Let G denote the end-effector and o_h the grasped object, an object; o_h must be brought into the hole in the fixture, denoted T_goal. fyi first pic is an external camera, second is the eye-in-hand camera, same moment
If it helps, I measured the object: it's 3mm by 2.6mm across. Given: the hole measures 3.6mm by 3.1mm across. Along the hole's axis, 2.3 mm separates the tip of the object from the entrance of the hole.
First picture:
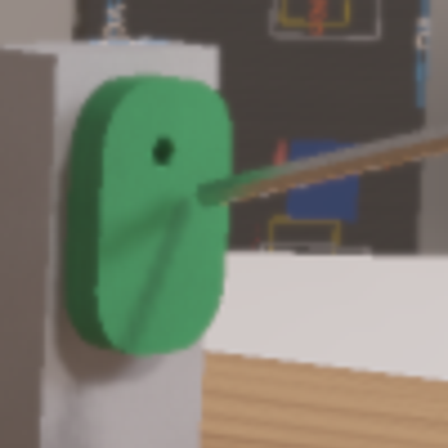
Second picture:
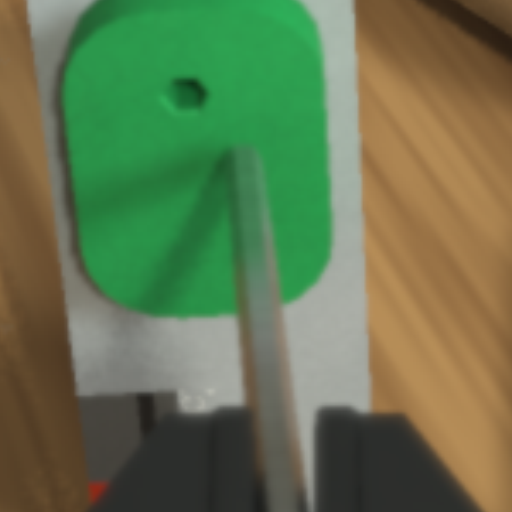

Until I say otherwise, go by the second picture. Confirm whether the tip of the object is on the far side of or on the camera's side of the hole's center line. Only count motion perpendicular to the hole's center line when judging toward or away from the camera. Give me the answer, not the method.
Far side

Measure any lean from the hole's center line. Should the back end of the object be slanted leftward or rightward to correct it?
It should be slanted leftward.

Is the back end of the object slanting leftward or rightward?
It slants rightward.

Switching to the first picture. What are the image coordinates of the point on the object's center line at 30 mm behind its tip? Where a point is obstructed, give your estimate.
(415, 145)

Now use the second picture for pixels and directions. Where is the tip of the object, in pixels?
(243, 160)

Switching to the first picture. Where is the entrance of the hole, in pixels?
(163, 152)

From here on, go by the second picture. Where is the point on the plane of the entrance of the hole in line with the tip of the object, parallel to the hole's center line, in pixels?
(243, 143)

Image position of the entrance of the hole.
(185, 96)

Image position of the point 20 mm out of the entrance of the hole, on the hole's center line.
(179, 261)

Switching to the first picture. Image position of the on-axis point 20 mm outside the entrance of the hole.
(299, 173)

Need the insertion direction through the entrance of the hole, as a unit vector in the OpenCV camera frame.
[-0.63, -0.08, 0.77]

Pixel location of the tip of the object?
(203, 196)

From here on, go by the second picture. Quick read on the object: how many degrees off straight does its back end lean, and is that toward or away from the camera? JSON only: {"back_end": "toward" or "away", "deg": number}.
{"back_end": "toward", "deg": 17}

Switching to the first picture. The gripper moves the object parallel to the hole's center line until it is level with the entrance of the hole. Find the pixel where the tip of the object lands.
(188, 193)

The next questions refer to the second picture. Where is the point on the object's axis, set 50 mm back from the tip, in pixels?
(276, 466)

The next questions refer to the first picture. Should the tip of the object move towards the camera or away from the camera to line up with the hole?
Towards

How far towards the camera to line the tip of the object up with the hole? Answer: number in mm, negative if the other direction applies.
5.1
